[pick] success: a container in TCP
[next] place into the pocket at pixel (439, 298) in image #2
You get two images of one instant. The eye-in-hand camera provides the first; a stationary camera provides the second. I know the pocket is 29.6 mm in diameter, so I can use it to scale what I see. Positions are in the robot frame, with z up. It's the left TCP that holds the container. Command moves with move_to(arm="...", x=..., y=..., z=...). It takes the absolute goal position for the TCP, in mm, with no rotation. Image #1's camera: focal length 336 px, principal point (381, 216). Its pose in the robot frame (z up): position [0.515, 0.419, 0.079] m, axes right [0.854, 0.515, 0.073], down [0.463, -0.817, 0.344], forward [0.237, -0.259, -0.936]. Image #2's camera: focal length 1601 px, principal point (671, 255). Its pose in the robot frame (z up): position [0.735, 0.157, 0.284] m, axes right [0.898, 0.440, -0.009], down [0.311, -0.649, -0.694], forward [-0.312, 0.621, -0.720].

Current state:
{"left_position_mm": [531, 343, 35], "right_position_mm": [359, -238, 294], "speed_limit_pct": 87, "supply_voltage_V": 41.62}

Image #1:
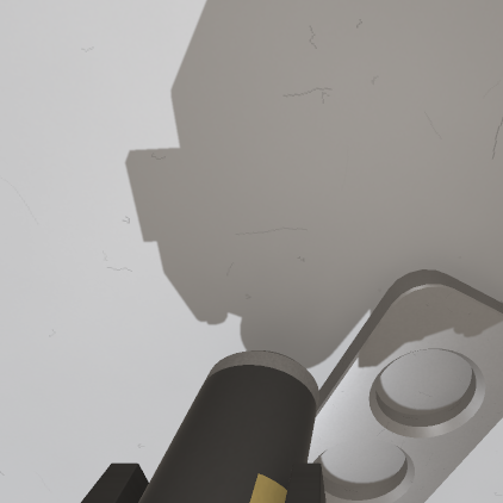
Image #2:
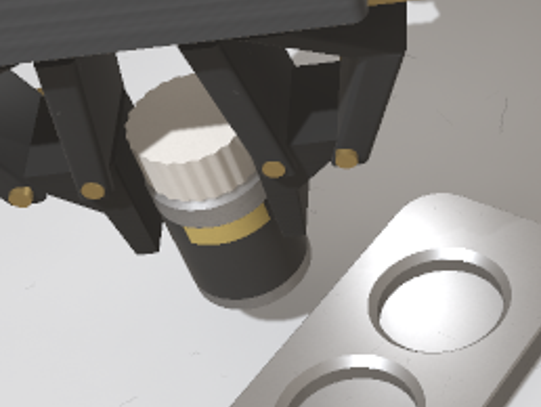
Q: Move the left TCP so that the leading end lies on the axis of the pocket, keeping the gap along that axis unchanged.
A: move_to(arm="left", x=574, y=356, z=35)
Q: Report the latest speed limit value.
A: 87%
